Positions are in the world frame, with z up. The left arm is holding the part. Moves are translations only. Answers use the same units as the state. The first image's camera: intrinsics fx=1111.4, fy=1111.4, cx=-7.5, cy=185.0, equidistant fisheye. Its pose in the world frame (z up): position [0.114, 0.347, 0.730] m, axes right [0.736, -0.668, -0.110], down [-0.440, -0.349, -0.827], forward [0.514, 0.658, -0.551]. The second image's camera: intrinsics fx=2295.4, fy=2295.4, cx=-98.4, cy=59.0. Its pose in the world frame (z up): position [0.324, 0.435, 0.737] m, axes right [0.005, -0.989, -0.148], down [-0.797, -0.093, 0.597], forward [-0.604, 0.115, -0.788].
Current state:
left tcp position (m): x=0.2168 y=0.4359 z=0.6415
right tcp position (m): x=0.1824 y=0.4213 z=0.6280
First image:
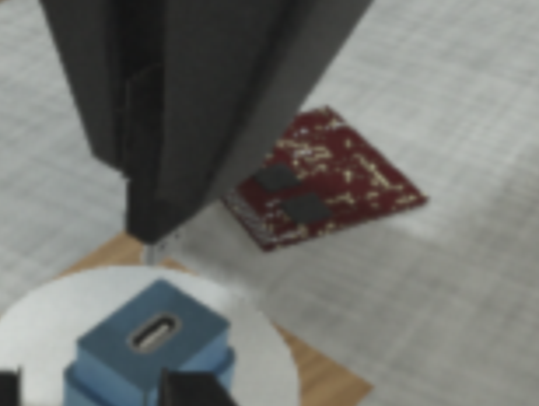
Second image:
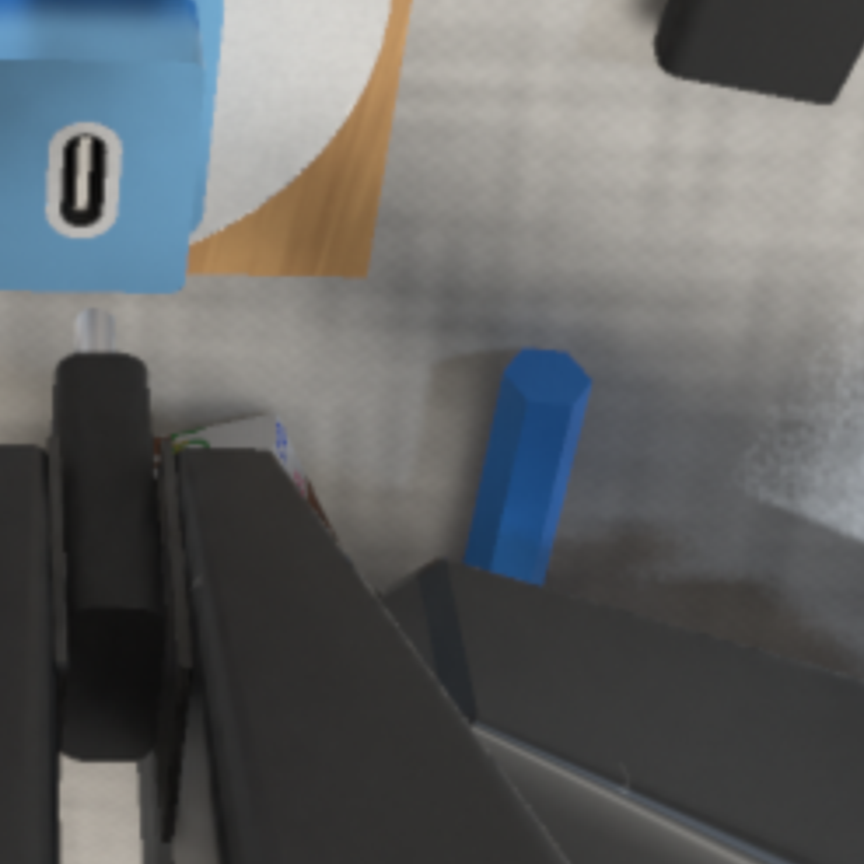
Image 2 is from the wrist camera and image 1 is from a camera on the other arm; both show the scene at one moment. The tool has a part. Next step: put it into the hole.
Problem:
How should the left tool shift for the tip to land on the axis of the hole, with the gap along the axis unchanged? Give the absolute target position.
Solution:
x=0.2168 y=0.4359 z=0.6415
